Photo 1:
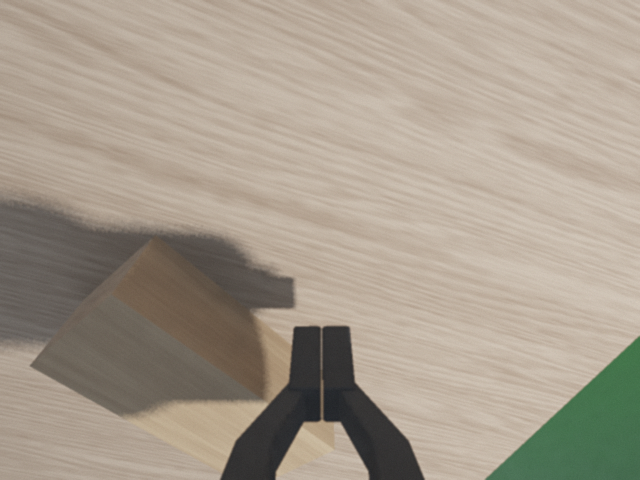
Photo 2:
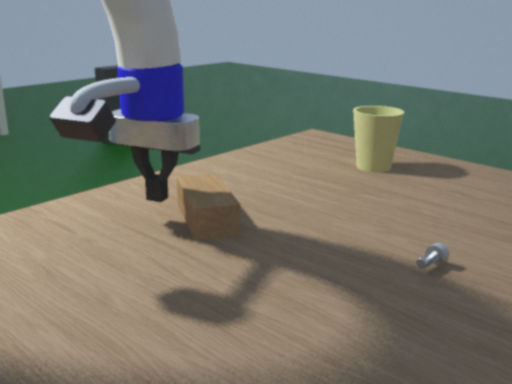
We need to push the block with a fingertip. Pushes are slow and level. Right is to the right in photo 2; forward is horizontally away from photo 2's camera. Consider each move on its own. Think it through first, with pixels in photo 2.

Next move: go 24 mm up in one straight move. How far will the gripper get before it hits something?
Path of the gripper's tip: [157, 199] to [156, 177]
Height above the table: 25 mm to 49 mm
Nothing is in the way.
Answer: All the way

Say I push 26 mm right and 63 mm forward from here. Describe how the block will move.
Center of mass: [206, 204]
Path: [157, 199] to [189, 180]
Looking along the push, its line passes 46 mm left of the center of mass.
Pushing on the left turns it clockwise.
Answer: It slides, and turns clockwise by about 20° (seen from above).

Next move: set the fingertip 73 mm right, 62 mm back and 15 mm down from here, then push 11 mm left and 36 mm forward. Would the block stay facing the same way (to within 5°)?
Center of mass: [206, 204]
Path: [223, 237] to [214, 222]
The line of the push goes through the center of mass.
That leaves almost no lever to turn it.
Answer: Yes.

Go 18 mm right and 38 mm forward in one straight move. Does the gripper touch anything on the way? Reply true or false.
Path of the gripper's tip: [157, 199] to [178, 187]
Height above the table: 25 mm to 25 mm
After 24 mm, a finger hits the block at [180, 183].
Answer: true

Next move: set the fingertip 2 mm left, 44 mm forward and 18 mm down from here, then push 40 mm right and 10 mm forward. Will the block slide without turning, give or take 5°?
Center of mass: [206, 204]
Path: [162, 200] to [198, 197]
Looking along the push, its line passes 50 mm left of the center of mass.
Pushing on the left turns it clockwise.
Answer: No.

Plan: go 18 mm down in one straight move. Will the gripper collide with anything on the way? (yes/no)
Path of the gripper's tip: [157, 199] to [158, 215]
Height above the table: 25 mm to 6 mm
Nothing is in the way.
Answer: no
